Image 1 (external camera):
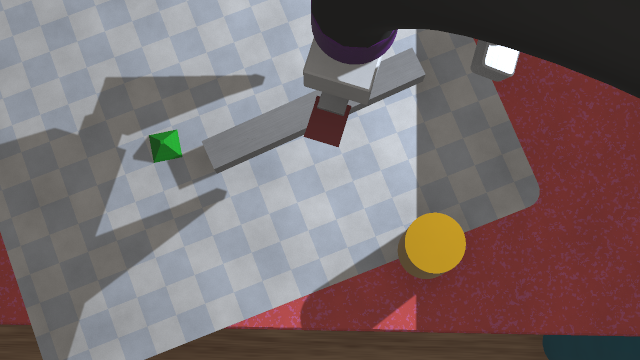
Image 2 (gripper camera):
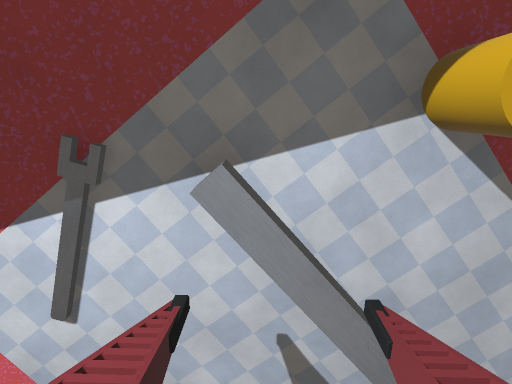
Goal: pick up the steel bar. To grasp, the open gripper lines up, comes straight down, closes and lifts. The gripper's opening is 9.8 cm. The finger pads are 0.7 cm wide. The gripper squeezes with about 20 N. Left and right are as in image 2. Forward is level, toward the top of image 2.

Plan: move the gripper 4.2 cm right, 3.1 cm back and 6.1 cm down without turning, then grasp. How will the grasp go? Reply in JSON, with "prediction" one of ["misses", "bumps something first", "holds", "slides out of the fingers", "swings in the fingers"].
{"prediction": "slides out of the fingers"}

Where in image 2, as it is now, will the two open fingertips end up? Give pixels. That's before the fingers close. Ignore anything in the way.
(262, 289) and (388, 292)

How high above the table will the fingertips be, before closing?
1.5 cm
